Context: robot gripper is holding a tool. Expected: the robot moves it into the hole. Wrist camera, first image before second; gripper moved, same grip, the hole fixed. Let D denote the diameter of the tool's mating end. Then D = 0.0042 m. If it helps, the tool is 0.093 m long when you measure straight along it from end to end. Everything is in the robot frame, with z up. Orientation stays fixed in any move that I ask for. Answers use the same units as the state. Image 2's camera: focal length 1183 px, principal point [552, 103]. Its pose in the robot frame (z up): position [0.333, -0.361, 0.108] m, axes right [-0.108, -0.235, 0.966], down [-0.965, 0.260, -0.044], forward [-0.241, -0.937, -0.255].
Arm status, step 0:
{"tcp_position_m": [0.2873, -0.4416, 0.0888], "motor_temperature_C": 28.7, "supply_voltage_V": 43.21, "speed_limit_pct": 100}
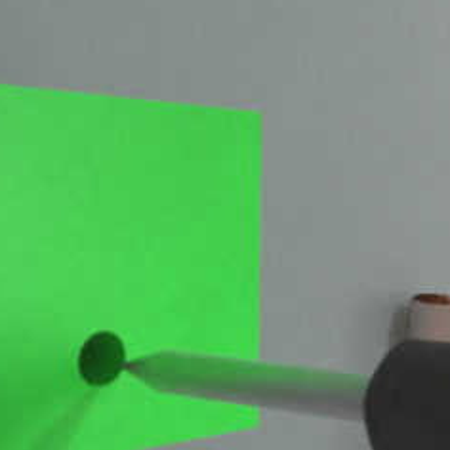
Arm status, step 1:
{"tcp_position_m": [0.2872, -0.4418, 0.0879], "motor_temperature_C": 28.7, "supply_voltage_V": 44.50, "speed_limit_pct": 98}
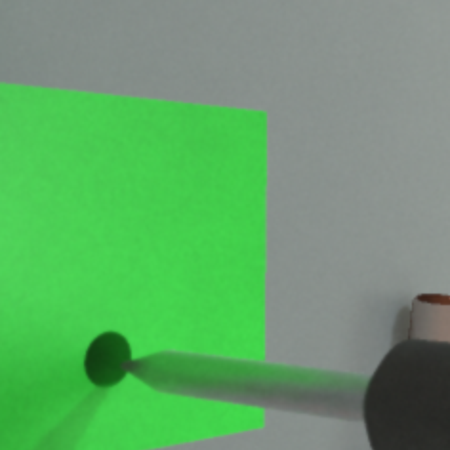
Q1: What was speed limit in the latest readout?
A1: 98%
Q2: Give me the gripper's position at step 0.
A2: [0.2873, -0.4416, 0.0888]
